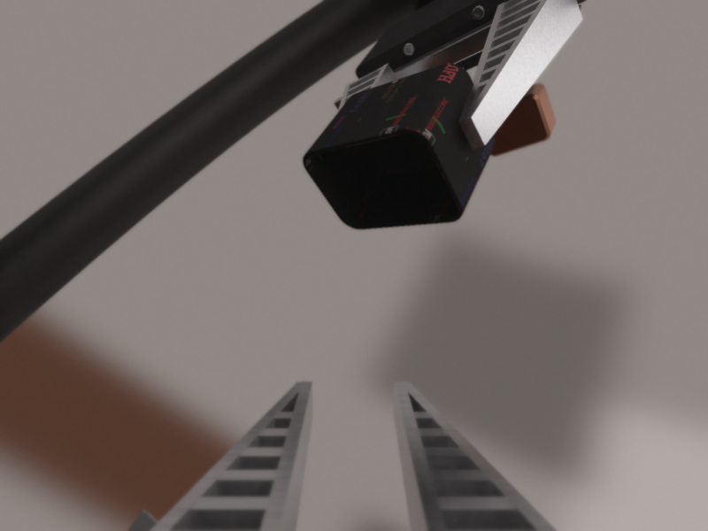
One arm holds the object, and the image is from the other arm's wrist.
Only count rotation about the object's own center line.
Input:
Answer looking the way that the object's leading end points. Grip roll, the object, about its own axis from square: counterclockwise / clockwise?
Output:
Counterclockwise
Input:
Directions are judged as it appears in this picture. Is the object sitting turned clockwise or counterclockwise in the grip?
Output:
Clockwise
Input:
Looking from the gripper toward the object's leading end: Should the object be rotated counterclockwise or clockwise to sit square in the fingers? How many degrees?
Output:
Clockwise, 4°
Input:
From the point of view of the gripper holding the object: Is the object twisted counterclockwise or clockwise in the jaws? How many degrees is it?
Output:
Counterclockwise, 4°
